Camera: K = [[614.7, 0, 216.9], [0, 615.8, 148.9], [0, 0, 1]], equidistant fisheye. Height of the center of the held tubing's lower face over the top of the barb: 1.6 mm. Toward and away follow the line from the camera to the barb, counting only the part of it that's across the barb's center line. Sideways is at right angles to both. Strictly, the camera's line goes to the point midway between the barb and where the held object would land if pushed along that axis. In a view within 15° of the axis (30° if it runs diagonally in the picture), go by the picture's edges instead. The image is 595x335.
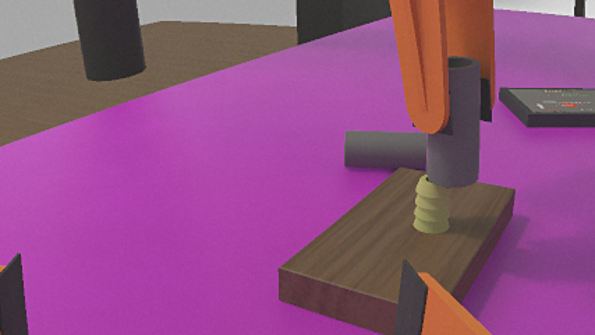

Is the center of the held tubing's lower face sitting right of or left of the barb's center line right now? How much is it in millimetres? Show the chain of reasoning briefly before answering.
Bottom at (453, 177), barb at (434, 179)
Gap along the axis ≈ 1.6 mm
Pushed straight on, it lands at (452, 181)
Its miss has a component of 18.1 px right
Scale that way ≈ 2.75 px/mm
Offset = 18.1 / 2.75 = 6.6 mm
Final answer: Right, 6.6 mm
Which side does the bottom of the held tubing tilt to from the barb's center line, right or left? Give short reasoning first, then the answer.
Bottom at (453, 177)
30 mm back along its center line: (453, 95)
If it were straight, that would be at (458, 94)
The difference has a component of 4.7 px left
At about 2.89 px/mm, that's 4.7 / 2.89 = 1.6 mm
Its top leans asin(1.6 / 30) = 3° that way, so its bottom points right
Final answer: Right
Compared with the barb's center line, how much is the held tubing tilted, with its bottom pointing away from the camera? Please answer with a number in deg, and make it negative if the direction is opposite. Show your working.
If it were straight, the held tubing would be seen about 68° from end-on
It's seen about 66° from end-on
Its top leans 68 - 66 = 2° towards the camera, so its bottom points away from the camera
Final answer: 2
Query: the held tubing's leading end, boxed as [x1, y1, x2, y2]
[427, 166, 478, 188]
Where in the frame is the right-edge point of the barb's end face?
(449, 180)
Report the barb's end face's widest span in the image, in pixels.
29 px
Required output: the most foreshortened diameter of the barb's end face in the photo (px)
11 px
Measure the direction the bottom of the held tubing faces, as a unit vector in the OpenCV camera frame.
[0.13, 0.93, 0.35]
